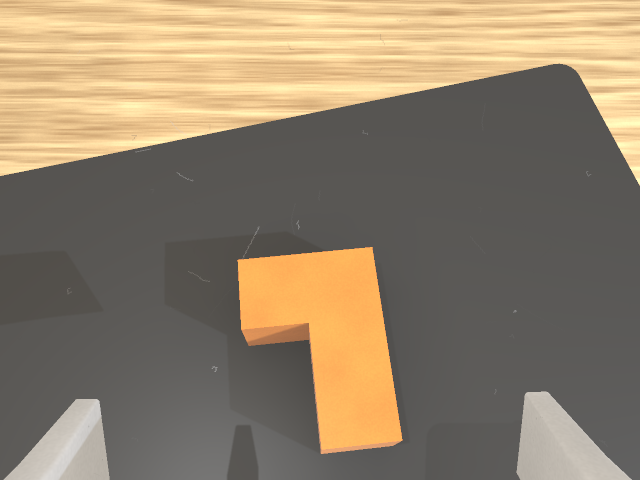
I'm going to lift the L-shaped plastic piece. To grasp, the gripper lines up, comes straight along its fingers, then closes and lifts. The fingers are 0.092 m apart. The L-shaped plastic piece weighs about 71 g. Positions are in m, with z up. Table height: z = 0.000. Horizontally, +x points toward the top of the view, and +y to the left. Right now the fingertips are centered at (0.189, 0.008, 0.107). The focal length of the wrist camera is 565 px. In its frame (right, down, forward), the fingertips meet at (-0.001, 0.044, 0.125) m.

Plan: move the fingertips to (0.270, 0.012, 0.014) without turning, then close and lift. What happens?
It's held firmly, and lifts cleanly.

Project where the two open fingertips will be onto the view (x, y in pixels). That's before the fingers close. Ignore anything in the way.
(198, 257) and (412, 255)

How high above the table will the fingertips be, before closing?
0.014 m

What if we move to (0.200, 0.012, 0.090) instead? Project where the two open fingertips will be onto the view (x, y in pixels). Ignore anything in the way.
(119, 402) and (477, 396)

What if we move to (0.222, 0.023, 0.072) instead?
(112, 332) and (417, 328)

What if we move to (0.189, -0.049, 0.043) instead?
(348, 456) and (628, 451)
